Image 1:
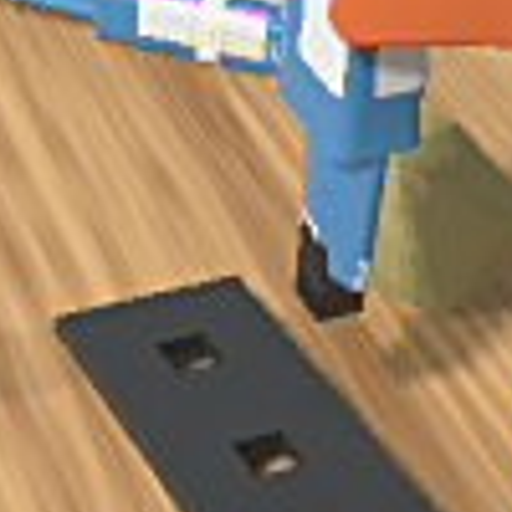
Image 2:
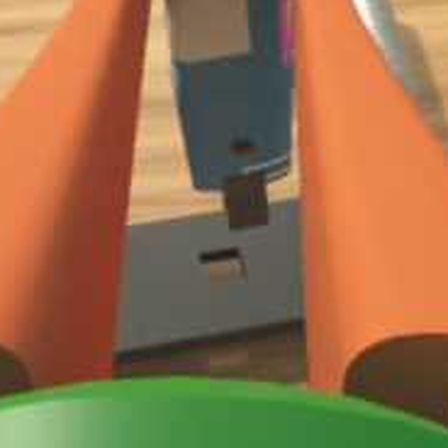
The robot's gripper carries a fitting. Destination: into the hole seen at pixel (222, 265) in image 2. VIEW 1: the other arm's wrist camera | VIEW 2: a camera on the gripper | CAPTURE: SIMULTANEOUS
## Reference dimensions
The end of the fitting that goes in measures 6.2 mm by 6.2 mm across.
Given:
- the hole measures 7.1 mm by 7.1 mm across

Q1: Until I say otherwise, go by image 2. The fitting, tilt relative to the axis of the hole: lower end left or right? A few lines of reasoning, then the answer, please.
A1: Lower end at (245, 214)
30 mm back along its center line: (231, 56)
If it were straight, that would be at (245, 56)
The difference has a component of 13.9 px left
At about 7.1 px/mm, that's 13.9 / 7.1 = 2.0 mm
Its top leans asin(2.0 / 30) = 4° that way, so its lower end points right
Answer: Right

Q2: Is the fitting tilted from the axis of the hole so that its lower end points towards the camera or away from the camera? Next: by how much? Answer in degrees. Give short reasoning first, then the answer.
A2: If it were straight, the fitting would be seen about 46° from end-on
It's seen about 46° from end-on
Its top leans 46 - 46 = 0°
Answer: 0°

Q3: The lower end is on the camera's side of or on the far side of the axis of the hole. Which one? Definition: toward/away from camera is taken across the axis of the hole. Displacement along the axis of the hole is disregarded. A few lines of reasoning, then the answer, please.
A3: Image 2: lower end at (245, 214), hole at (222, 265)
Image 1: lower end at (328, 303), hole at (268, 453)
Let g be the gap along the axis, d the offset away from image 2's camera, and s the offset to the right in image 2
s ≈ 3.8 mm
In image 2 it looks 7.4 mm out along the axis: 0.69 g + 0.73 d - 0.01 s = 7.4
In image 1 it looks 18.4 mm out along the axis: 0.78 g - 0.18 d + 0.6 s = 18.4
Solving: g = 18.9 mm, d = -7.7 mm
Answer: Camera's side
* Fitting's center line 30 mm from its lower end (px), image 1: (350, 88)
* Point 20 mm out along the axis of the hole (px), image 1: (275, 320)
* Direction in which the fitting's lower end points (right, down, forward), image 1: [-0.10, 0.72, 0.69]
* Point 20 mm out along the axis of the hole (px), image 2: (221, 175)
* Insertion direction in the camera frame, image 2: [0.00, 0.86, 0.51]
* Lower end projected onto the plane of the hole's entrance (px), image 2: (245, 300)
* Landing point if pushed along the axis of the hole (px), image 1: (318, 427)
